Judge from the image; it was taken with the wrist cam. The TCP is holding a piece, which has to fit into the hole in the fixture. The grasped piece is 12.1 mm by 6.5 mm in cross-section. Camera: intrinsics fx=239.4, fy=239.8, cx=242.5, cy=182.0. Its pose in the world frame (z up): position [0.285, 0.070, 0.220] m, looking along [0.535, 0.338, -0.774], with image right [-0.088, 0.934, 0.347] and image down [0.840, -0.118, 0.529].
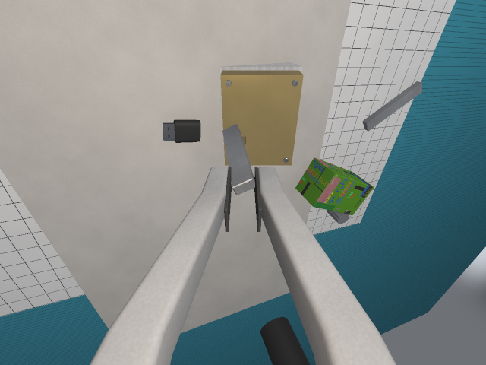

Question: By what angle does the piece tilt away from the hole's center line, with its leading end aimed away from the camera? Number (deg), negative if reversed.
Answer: -1
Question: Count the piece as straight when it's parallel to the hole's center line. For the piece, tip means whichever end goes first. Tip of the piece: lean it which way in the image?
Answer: Right
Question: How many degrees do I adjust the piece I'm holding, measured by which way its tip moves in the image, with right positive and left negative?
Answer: 8°
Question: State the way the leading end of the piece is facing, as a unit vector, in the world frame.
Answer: [-0.06, 0.21, -0.98]
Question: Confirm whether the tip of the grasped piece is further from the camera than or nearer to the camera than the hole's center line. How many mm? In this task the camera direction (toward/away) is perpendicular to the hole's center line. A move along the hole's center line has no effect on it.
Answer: nearer, 11.8 mm
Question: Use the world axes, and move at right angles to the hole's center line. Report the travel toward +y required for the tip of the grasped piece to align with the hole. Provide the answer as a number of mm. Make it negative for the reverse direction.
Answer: 5.9
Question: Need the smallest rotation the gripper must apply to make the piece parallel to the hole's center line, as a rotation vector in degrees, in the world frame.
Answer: [8, -1, -1]
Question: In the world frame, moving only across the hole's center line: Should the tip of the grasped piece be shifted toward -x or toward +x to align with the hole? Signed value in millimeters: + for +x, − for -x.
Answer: 11.8
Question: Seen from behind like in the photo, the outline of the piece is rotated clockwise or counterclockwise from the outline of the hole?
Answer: counterclockwise
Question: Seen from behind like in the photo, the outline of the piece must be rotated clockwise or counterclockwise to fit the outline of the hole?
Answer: clockwise
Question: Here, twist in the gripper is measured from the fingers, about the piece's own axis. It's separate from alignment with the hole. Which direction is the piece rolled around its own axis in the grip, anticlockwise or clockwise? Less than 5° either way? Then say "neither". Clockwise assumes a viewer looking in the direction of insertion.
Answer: anticlockwise
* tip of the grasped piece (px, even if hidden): [231, 130]
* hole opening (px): [238, 140]
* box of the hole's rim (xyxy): [230, 136, 245, 144]
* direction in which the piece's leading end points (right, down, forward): [-0.14, -0.59, 0.80]
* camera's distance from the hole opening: 20.3 cm
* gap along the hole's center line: 8.2 mm
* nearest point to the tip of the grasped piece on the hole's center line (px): [238, 144]
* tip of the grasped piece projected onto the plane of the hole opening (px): [231, 126]
